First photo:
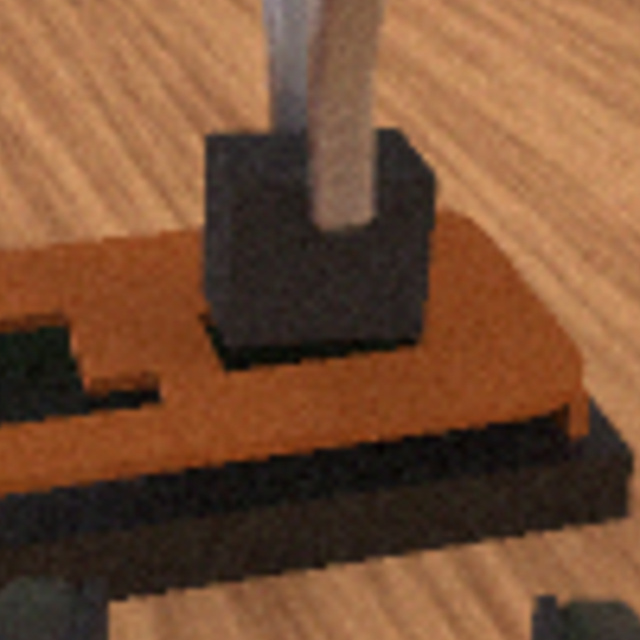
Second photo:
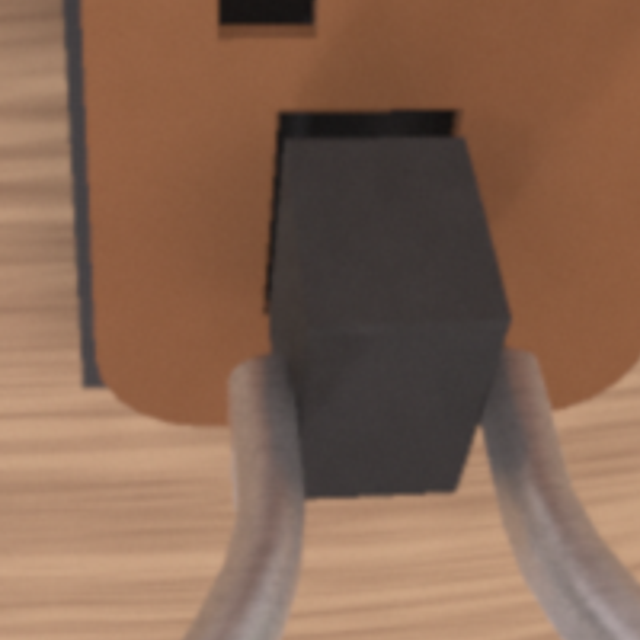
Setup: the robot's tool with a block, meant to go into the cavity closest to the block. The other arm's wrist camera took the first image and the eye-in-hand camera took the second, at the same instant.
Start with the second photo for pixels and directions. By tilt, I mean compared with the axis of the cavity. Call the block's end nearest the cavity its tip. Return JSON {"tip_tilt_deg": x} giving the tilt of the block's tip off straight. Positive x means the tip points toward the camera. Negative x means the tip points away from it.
{"tip_tilt_deg": 4}
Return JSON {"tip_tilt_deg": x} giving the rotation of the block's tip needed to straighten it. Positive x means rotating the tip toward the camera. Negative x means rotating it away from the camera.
{"tip_tilt_deg": -4}
